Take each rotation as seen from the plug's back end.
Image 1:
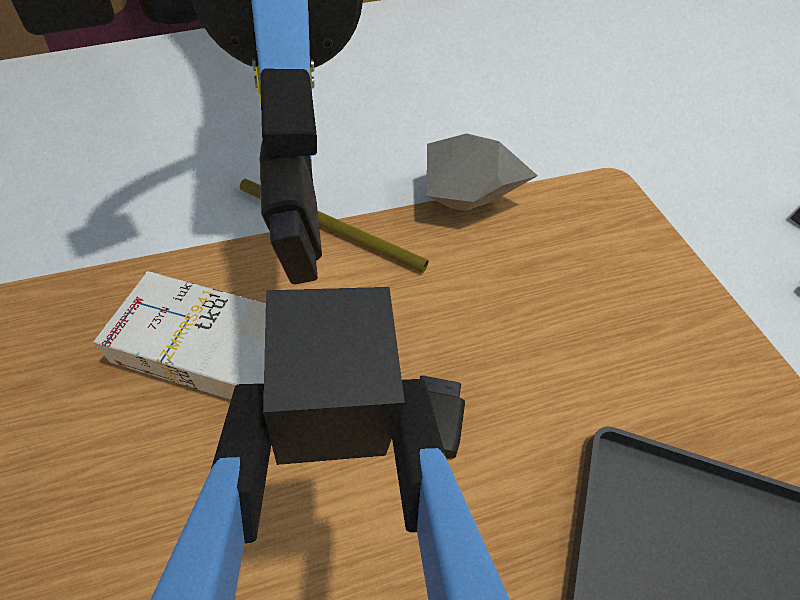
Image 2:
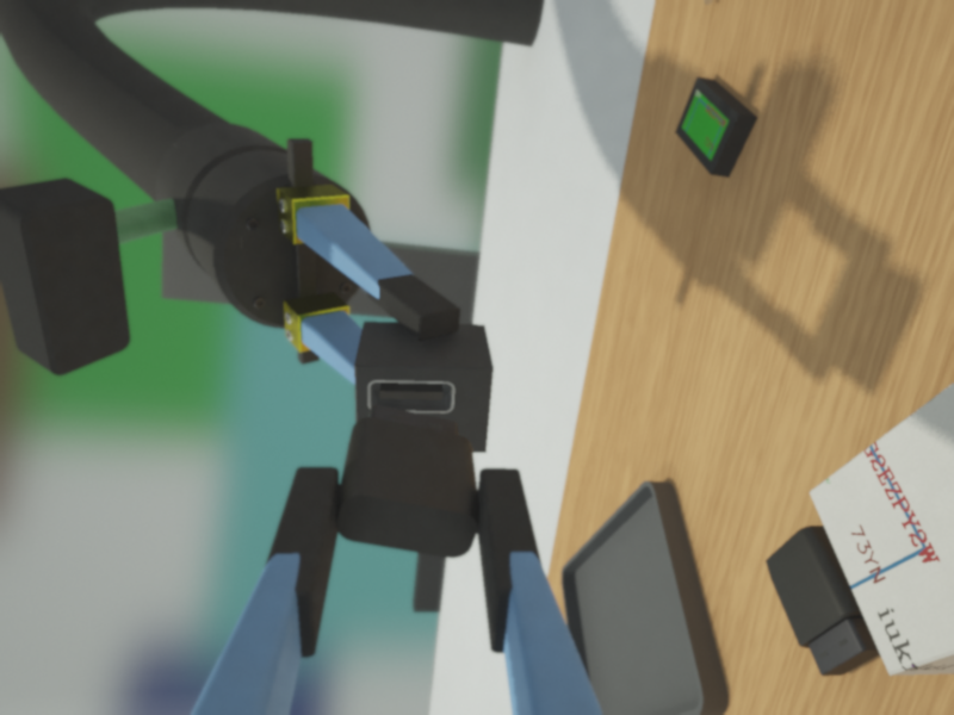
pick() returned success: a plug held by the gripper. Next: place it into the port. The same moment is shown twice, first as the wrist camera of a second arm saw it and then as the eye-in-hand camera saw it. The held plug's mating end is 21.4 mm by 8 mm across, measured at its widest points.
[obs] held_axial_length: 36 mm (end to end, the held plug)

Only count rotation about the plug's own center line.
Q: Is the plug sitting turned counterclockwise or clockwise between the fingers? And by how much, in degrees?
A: clockwise, 12.7°

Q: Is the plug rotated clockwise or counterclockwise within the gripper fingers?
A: clockwise
